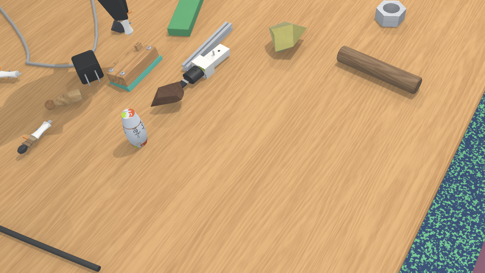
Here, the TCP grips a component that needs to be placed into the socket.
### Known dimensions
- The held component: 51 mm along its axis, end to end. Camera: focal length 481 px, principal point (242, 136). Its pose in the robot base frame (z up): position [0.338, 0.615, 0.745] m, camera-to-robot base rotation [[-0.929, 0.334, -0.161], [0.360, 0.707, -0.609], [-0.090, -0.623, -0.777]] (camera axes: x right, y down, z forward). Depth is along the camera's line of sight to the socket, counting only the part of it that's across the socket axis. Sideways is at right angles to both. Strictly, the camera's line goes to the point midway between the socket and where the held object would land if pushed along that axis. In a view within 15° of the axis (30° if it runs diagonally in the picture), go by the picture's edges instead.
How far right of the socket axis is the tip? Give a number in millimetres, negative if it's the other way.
-3

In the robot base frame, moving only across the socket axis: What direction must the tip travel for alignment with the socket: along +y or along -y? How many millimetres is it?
Can't tell exactly from this view: somewhere between 3 mm -y and 8 mm +y. A closer look or another angle would help.

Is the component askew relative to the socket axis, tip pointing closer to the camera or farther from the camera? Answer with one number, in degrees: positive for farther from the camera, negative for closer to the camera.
17

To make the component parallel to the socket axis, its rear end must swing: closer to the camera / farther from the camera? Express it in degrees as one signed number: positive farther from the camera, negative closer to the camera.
17

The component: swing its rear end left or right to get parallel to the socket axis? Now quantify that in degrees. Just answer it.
left, 1°

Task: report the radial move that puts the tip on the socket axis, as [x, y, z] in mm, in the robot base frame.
[-2.7, -0.2, 0.2]

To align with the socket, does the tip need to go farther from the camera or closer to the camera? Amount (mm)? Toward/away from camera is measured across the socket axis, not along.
Can't tell exactly from this view: somewhere between 7 mm closer and 3 mm farther. I'd look again from closer, or from another side.

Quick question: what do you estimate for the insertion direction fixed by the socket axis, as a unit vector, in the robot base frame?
[-0.10, 0.13, -0.99]

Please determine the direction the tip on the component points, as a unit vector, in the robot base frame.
[-0.07, -0.16, -0.98]
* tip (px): (130, 34)
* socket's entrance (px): (137, 43)
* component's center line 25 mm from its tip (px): (124, 20)
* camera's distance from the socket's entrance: 62.2 cm
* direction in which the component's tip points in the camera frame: [0.09, 0.47, 0.88]
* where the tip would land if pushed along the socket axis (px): (135, 44)
